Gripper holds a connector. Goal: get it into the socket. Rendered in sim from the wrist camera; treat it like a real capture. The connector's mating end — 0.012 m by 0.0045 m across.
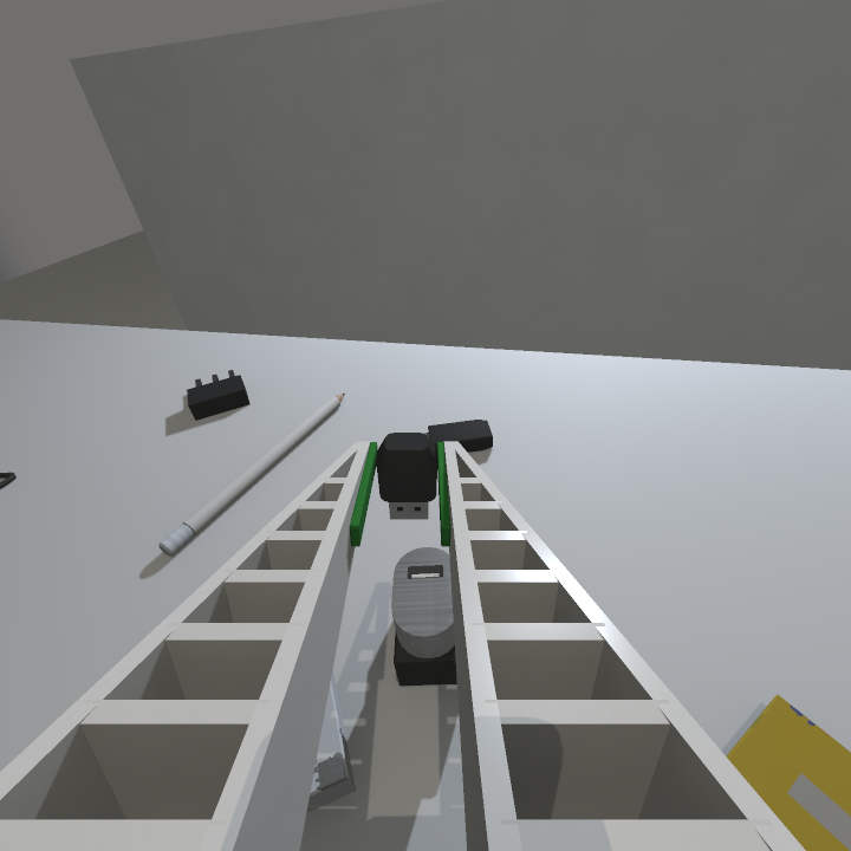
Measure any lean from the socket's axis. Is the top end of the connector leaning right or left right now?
Right
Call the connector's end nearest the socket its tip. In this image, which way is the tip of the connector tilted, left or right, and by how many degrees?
Left, 4 degrees
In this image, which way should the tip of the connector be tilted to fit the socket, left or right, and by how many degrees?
Right, 4 degrees
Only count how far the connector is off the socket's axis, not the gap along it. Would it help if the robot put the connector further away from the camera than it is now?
No
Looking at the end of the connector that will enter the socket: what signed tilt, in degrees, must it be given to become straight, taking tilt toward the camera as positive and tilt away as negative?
7°
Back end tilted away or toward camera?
toward
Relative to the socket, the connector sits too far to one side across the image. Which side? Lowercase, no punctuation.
left
